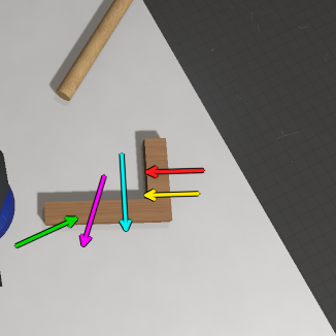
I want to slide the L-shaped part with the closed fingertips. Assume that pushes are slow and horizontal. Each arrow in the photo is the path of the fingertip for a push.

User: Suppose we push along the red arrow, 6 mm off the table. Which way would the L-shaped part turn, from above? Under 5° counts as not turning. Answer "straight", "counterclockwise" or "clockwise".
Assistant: counterclockwise

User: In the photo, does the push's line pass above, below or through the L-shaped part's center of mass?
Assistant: Above it

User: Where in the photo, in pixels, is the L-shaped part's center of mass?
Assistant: [124, 197]

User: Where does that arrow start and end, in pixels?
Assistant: From [202, 170] to [147, 172]
